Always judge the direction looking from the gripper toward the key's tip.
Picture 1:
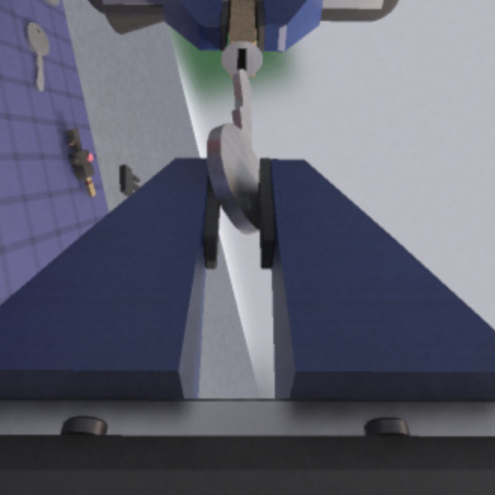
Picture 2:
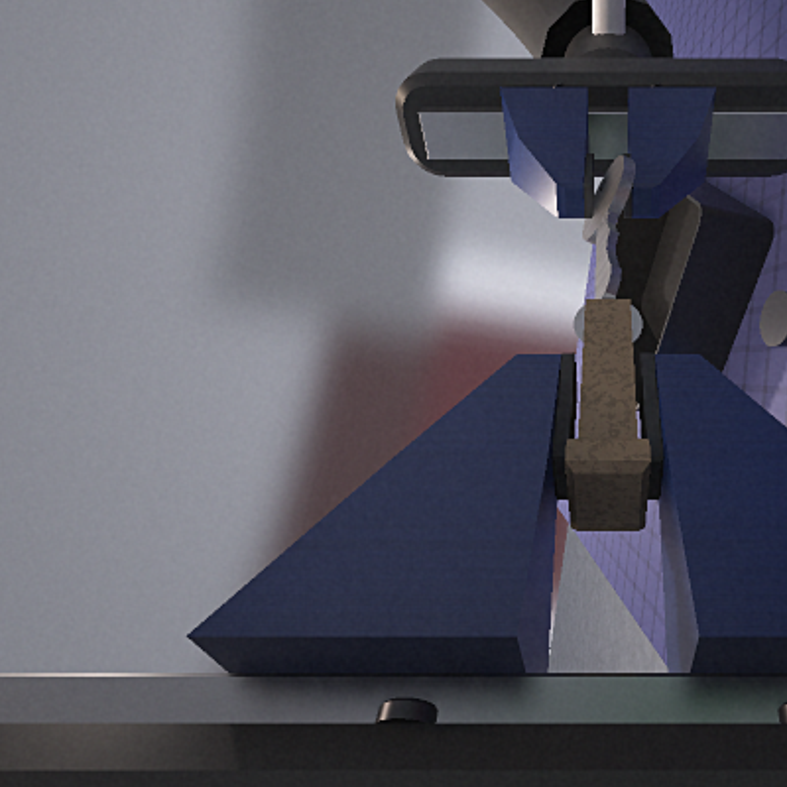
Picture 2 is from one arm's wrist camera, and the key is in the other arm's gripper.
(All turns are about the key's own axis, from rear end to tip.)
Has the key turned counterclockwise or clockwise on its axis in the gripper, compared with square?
Counterclockwise
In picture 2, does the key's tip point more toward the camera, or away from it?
Toward
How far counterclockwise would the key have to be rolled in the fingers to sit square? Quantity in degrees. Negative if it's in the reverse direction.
-28
